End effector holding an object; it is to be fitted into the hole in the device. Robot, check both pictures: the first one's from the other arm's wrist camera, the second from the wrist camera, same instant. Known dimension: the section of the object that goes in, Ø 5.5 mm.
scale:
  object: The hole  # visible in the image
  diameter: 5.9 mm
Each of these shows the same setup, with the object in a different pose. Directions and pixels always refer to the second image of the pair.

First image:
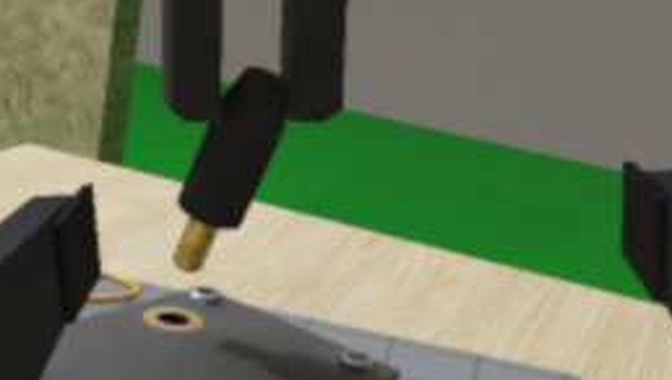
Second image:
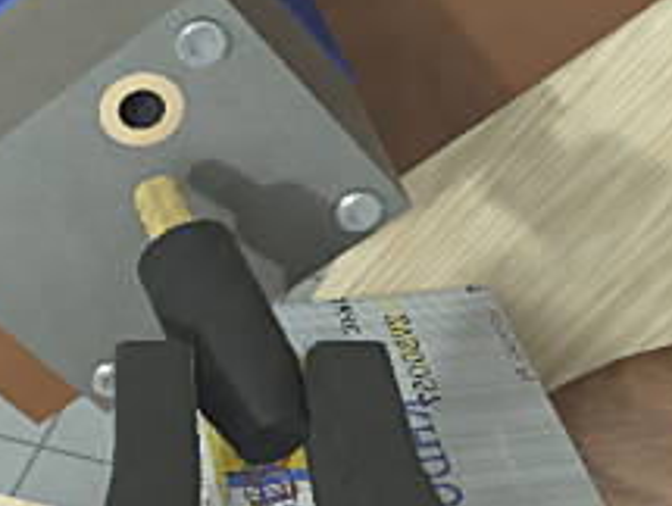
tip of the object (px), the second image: [153, 188]
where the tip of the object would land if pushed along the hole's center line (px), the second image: [142, 137]

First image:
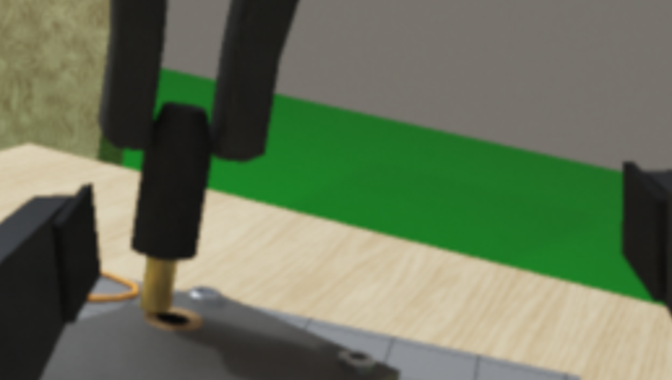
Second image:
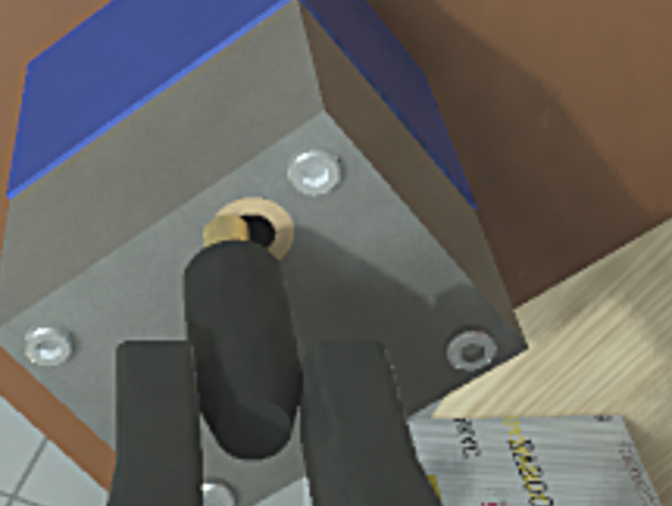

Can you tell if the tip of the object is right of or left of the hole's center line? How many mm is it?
left, 3 mm
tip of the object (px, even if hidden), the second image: [226, 230]
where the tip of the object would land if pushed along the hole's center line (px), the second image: [225, 226]
